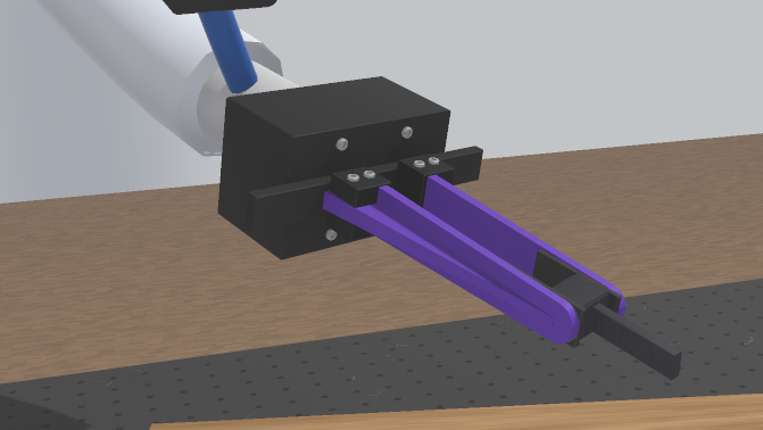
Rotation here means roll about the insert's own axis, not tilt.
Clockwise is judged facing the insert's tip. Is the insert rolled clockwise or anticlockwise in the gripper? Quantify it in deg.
12° anticlockwise

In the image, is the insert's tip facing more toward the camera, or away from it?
toward
